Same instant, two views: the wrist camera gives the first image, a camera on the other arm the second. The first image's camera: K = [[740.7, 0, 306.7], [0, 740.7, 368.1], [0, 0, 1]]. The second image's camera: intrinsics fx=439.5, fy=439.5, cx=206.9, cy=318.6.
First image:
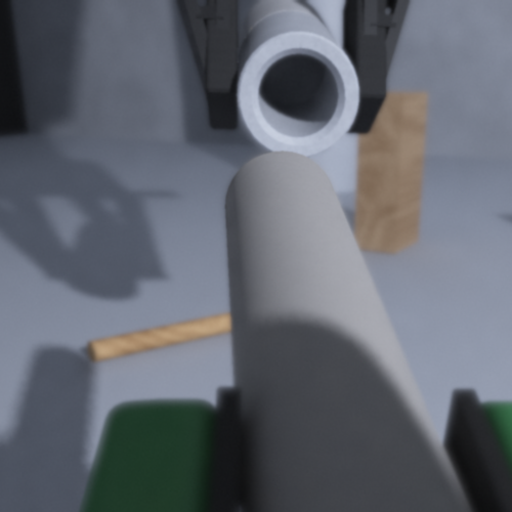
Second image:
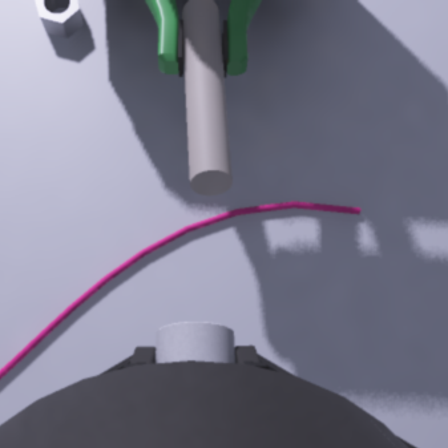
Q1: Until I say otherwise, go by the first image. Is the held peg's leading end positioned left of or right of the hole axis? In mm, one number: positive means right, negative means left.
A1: -5.5
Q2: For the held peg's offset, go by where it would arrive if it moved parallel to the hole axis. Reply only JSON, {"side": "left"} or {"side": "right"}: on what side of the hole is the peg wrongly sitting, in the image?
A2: {"side": "left"}
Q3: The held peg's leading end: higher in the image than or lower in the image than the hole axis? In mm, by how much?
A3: 1.5 mm lower
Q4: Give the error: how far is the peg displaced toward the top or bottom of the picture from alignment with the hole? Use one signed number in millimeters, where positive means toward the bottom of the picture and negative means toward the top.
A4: +1.5 mm
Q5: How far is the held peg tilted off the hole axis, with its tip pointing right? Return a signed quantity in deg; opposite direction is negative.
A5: -2
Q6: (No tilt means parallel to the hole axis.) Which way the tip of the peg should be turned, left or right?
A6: It should be turned to the right.
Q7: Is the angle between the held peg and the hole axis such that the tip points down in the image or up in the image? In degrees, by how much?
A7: 0°
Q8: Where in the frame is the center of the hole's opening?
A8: (298, 98)
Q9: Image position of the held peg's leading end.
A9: (280, 206)
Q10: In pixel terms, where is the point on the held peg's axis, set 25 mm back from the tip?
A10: (302, 301)
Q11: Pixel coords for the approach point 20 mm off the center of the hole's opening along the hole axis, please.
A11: (306, 127)
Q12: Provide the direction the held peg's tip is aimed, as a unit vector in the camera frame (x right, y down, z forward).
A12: [-0.11, -0.54, 0.83]
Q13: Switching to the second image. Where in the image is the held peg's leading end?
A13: (211, 183)
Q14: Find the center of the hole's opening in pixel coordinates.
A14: (195, 332)
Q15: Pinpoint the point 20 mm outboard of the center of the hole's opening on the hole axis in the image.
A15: (195, 267)
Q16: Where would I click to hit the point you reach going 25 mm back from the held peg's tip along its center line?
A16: (207, 120)
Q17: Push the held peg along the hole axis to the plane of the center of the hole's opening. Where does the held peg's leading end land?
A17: (214, 334)
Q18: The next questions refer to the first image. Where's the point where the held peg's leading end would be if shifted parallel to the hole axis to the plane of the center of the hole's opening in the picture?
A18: (268, 107)
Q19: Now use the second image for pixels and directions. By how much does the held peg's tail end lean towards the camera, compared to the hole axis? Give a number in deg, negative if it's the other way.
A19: 0
